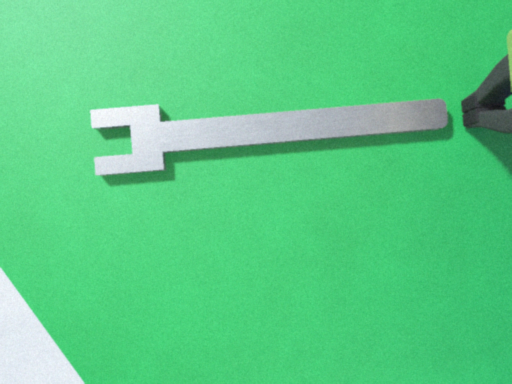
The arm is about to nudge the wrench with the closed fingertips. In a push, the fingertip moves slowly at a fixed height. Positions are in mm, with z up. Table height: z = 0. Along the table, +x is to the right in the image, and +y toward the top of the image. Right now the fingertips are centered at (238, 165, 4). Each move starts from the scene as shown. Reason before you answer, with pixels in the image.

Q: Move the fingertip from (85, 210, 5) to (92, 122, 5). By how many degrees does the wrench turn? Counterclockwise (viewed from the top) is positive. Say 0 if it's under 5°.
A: Center of mass: (253, 130)
Path: (263, 50) to (273, 171)
Looking along the push, its line passes 12 mm left of the center of mass.
Pushing on the left turns it clockwise.
Answer: -22

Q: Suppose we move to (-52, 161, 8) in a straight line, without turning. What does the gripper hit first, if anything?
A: Path of the gripper's tip: (476, 112) to (71, 117)
Height above the table: 4 mm to 8 mm
After 13 mm, a finger hits the wrench at (443, 116).
Answer: The wrench

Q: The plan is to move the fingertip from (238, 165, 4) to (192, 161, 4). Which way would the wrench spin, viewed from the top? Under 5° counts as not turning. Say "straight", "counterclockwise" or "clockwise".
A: Center of mass: (253, 130)
Path: (476, 112) to (412, 118)
Looking along the push, its line passes 1 mm left of the center of mass.
That leaves almost no lever to turn it.
Answer: straight

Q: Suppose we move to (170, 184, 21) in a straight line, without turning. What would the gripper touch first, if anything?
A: Path of the gripper's tip: (476, 112) to (387, 80)
Height above the table: 4 mm to 21 mm
After 15 mm, a finger hits the wrench at (446, 108).
Answer: The wrench

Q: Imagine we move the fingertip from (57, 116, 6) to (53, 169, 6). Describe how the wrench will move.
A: Center of mass: (253, 130)
Path: (225, 180) to (218, 105)
Looking along the push, its line passes 24 mm left of the center of mass.
Pushing on the left turns it clockwise.
Answer: It slides, and turns clockwise by about 15° (seen from above).

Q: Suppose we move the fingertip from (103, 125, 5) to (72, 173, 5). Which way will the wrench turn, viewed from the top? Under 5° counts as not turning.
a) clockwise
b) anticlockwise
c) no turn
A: Center of mass: (253, 130)
Path: (288, 167) to (245, 101)
Looking along the push, its line passes 6 mm right of the center of mass.
Pushing on the right turns it counterclockwise.
Answer: b
